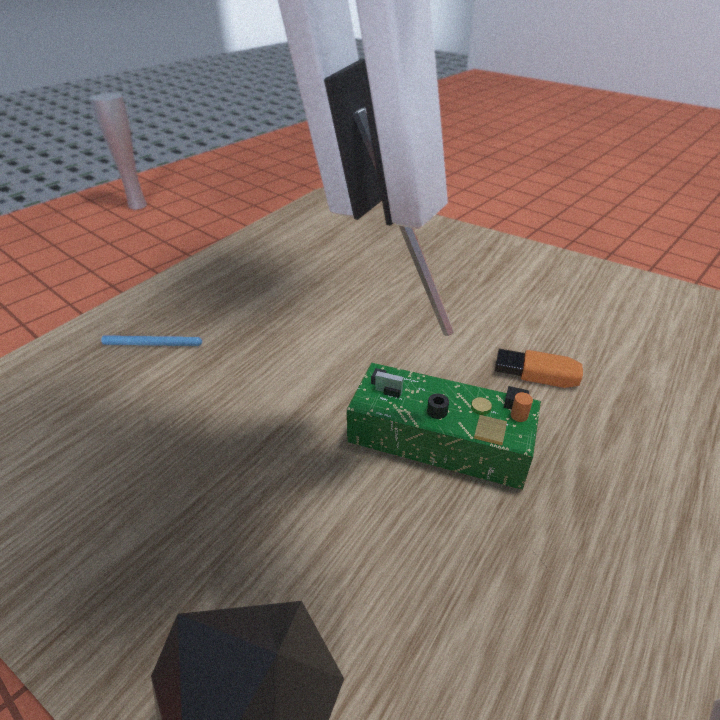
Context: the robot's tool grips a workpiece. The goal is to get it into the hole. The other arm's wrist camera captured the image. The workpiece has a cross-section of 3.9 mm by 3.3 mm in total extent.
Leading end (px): x=449, y=333
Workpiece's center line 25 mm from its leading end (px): x=422, y=267
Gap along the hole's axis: 31.1 mm
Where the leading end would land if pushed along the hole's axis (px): x=440, y=401
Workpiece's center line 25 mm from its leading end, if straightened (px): x=457, y=265
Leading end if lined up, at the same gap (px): x=447, y=332

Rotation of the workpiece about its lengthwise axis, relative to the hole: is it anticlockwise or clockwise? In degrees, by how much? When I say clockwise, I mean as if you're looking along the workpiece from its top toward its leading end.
Can't tell exactly from this view: probably between 28° clockwise and 4° anticlockwise. I'd look again from closer, or from another side.

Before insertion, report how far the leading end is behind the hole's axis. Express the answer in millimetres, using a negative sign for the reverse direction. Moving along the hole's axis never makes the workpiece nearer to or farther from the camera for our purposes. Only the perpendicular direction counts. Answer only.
-0.3

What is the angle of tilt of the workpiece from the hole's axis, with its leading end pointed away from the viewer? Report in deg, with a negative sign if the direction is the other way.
-3

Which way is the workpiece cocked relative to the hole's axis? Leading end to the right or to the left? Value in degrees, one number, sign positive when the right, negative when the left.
+25

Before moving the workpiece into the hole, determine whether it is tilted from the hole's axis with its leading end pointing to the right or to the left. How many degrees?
25° right
